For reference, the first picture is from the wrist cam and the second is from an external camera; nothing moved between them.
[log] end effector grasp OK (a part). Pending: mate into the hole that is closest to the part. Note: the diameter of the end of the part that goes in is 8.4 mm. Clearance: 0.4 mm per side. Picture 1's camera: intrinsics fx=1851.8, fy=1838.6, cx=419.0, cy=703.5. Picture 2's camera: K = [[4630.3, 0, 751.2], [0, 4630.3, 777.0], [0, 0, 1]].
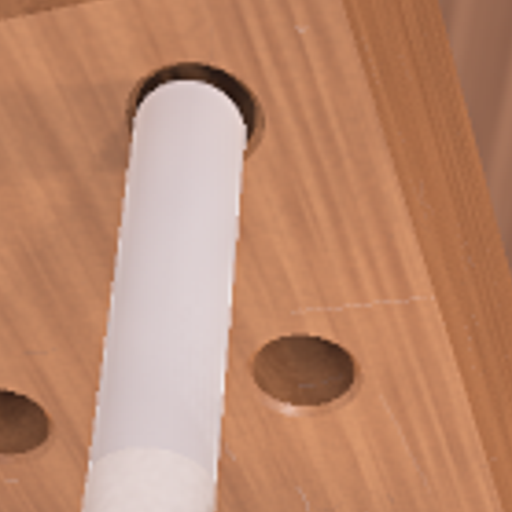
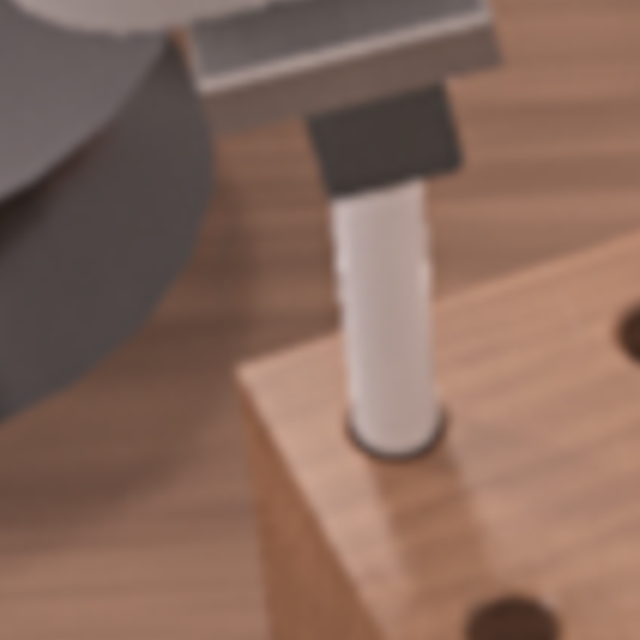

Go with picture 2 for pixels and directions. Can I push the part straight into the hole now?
Yes. It's lined up and straight, so push it straight in.
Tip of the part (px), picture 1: [190, 121]
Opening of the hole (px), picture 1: [195, 119]
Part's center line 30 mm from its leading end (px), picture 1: [159, 411]
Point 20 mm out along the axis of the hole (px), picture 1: [177, 305]
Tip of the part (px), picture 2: [396, 424]
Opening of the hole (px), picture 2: [396, 422]
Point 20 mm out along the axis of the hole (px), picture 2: [384, 284]
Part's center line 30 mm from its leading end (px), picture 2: [378, 213]
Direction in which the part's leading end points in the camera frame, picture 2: [0.00, 0.61, 0.79]
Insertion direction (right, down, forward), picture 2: [0.00, 0.61, 0.79]
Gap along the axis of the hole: 0 mm
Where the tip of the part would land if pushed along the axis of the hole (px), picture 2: [396, 425]
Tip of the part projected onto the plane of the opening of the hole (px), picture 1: [191, 119]
